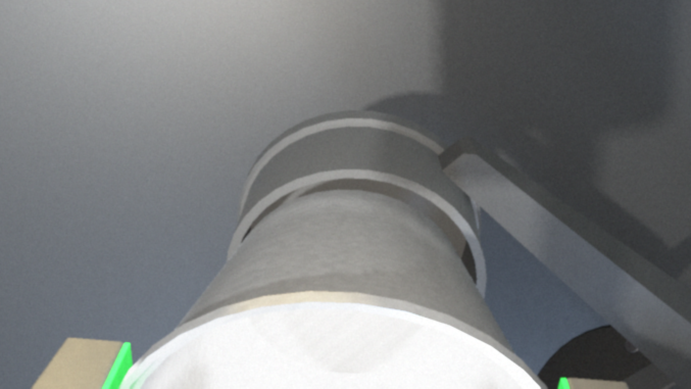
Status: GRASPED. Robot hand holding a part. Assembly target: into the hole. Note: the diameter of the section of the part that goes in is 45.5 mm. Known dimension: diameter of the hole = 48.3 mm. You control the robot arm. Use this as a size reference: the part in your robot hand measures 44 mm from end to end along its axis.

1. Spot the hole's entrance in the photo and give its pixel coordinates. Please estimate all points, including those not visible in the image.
(354, 283)
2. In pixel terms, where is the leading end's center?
(348, 288)
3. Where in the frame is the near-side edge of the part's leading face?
(354, 190)
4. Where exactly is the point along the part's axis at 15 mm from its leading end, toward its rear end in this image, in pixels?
(344, 342)
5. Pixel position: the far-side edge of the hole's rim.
(348, 372)
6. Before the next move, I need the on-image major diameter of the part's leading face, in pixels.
229
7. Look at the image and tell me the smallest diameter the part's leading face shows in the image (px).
182
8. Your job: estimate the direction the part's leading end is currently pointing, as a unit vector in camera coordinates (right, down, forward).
[0.05, -0.43, 0.90]
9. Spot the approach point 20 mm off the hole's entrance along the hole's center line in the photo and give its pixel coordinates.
(350, 356)
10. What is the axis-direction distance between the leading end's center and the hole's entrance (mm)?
1
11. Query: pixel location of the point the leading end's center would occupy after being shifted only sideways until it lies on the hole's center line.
(354, 287)
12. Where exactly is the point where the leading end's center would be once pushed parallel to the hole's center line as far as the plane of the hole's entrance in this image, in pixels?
(348, 284)
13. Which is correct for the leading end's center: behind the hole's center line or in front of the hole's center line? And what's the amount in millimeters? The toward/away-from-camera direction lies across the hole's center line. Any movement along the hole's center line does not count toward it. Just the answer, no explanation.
0 mm
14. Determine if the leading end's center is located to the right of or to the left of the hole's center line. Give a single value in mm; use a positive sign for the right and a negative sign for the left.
-1
